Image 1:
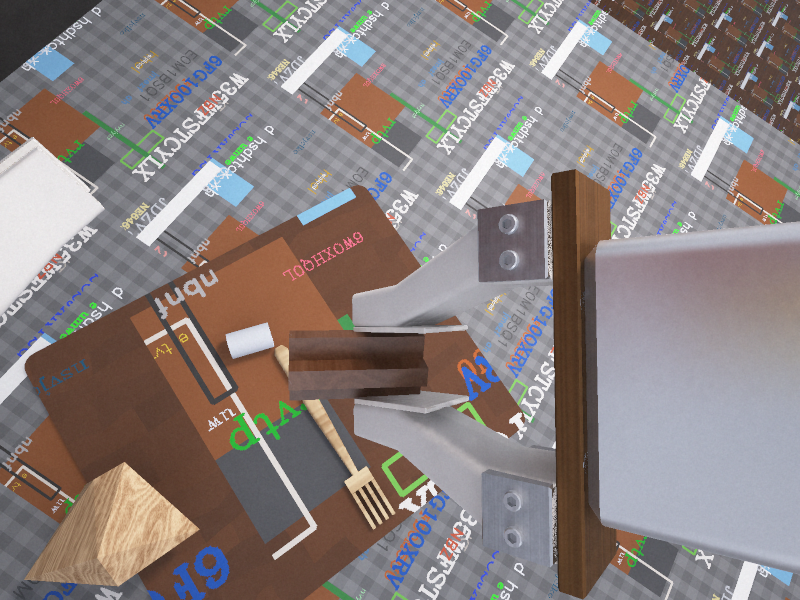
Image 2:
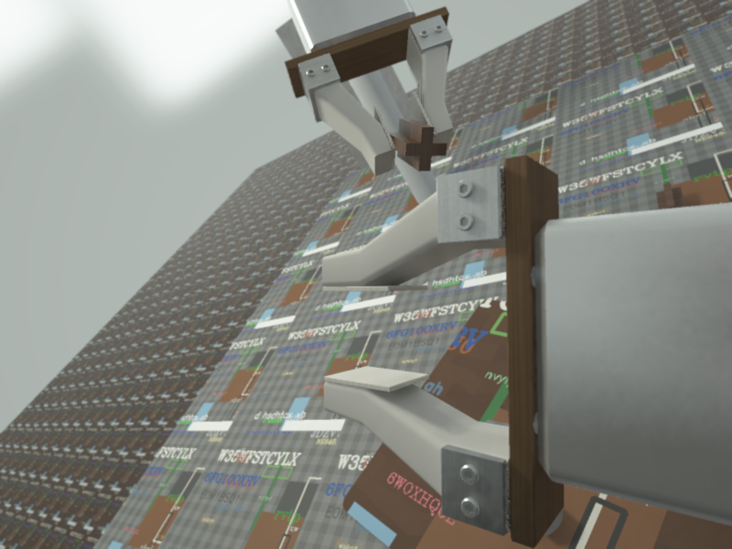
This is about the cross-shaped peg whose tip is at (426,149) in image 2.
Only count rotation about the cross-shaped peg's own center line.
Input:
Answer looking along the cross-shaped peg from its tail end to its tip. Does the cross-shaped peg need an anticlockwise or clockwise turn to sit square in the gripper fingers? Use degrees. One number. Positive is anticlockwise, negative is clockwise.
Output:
-19
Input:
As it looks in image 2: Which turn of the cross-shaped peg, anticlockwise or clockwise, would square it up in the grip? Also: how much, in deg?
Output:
19° anticlockwise
